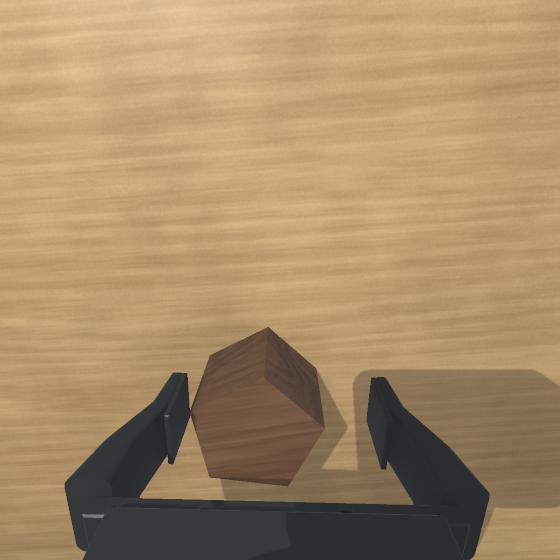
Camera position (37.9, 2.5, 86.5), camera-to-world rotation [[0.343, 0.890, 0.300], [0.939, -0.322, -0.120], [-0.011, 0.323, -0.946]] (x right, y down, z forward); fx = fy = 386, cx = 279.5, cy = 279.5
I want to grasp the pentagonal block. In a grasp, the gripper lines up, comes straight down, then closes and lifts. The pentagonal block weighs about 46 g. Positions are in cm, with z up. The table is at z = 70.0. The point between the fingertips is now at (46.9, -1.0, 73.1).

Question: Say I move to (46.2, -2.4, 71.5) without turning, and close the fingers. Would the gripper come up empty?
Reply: No.

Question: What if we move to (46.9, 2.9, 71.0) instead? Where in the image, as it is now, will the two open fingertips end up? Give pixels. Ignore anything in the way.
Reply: (278, 341) and (442, 345)
